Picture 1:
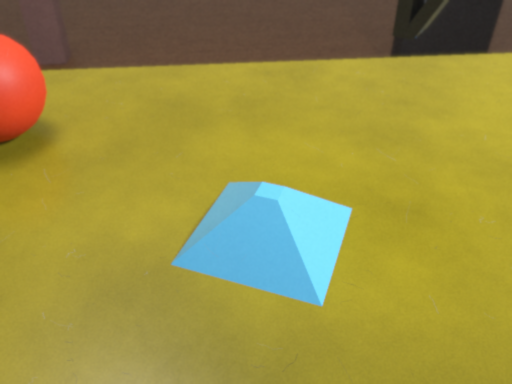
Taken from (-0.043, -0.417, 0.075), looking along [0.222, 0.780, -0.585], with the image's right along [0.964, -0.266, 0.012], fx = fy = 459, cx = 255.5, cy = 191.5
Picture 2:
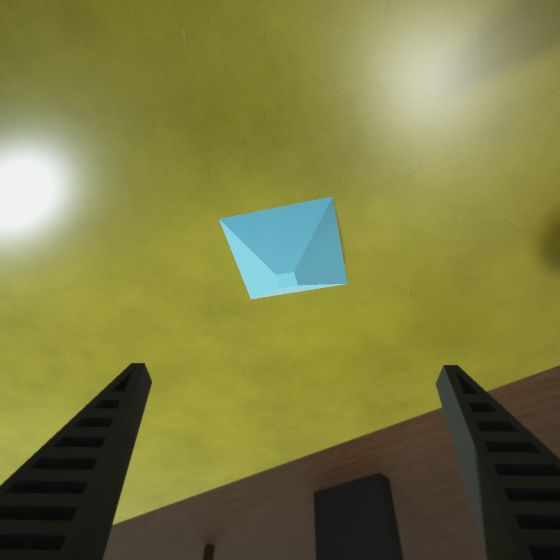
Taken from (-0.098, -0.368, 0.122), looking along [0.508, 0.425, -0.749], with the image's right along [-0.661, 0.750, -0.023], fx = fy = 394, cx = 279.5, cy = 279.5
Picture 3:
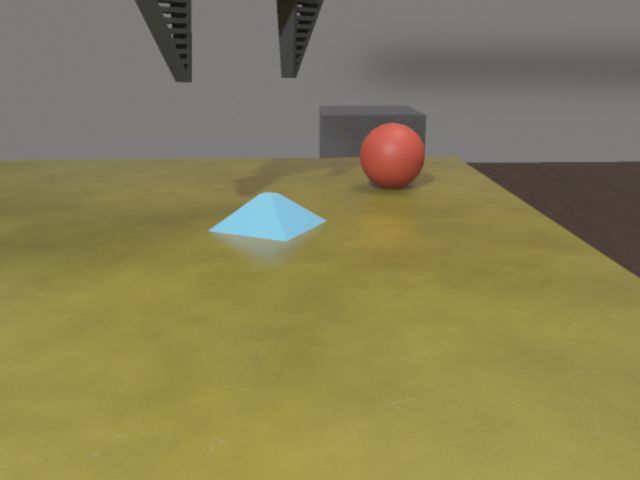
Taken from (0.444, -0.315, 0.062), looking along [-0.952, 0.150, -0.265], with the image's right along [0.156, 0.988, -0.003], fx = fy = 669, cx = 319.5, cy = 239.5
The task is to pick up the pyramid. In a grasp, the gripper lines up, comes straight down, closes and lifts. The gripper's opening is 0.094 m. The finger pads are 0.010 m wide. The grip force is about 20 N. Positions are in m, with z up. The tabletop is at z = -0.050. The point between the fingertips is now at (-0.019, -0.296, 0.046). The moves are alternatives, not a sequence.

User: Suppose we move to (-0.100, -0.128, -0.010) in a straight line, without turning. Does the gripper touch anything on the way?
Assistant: No

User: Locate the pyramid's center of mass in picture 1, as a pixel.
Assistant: (268, 222)

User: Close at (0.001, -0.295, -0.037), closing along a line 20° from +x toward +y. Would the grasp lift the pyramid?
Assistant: No
